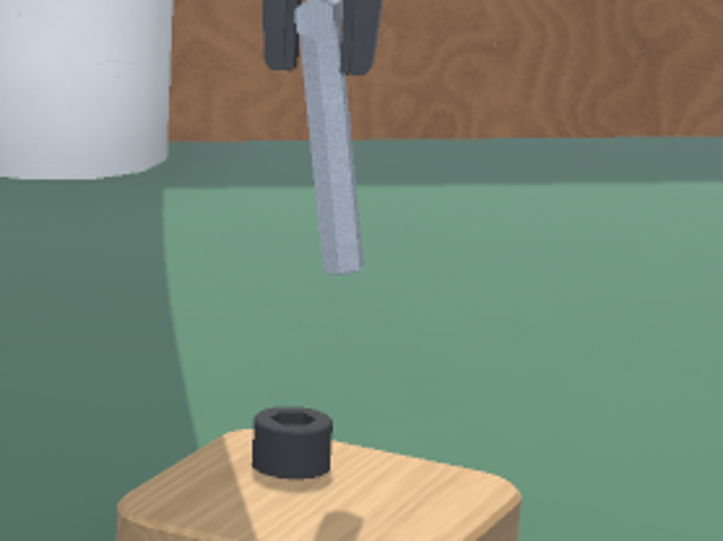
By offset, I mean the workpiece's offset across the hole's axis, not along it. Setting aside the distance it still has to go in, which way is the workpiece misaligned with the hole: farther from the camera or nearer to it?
Farther

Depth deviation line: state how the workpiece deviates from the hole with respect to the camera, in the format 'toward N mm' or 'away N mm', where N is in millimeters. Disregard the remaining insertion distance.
away 3.5 mm

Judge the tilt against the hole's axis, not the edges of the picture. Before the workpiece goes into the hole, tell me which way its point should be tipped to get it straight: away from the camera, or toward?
Away

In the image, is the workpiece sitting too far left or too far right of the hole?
Right

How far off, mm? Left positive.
-8.0 mm

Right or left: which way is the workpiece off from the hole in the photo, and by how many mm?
Right, 8.0 mm

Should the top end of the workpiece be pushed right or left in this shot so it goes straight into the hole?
Right.
